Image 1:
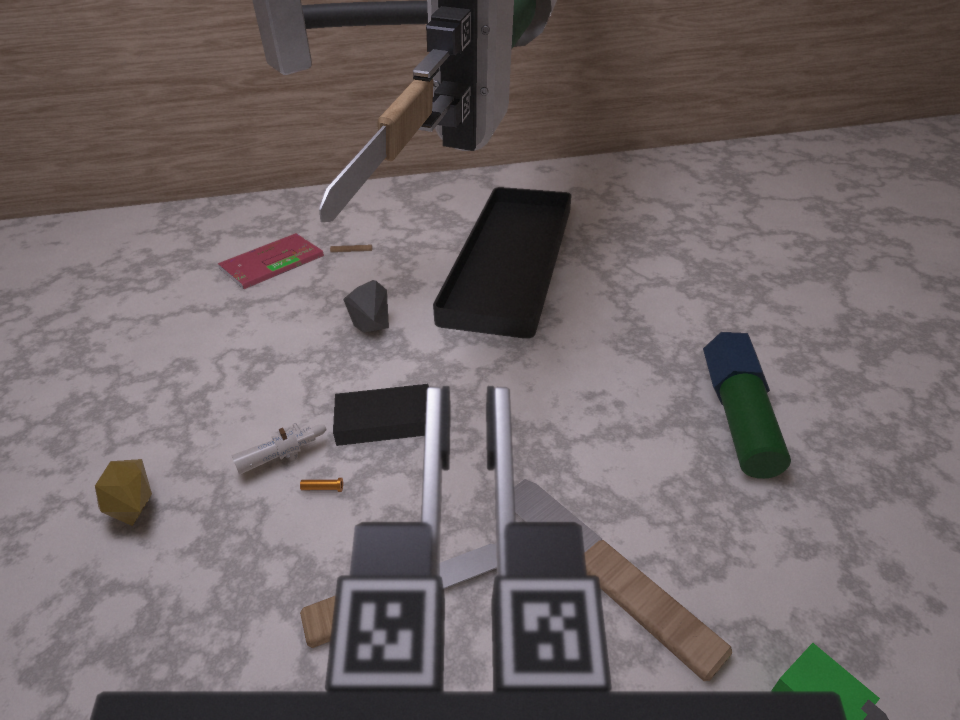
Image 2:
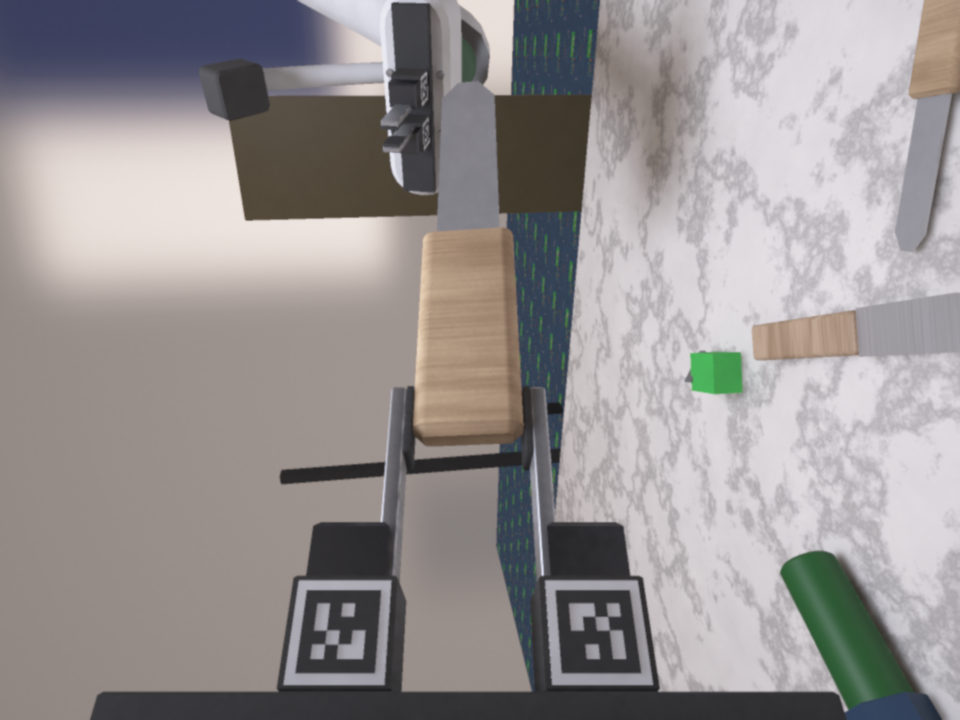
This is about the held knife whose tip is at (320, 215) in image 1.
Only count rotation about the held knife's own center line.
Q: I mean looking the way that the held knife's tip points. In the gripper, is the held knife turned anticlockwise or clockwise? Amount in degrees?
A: 5.3° anticlockwise

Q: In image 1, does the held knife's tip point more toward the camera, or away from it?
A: Toward
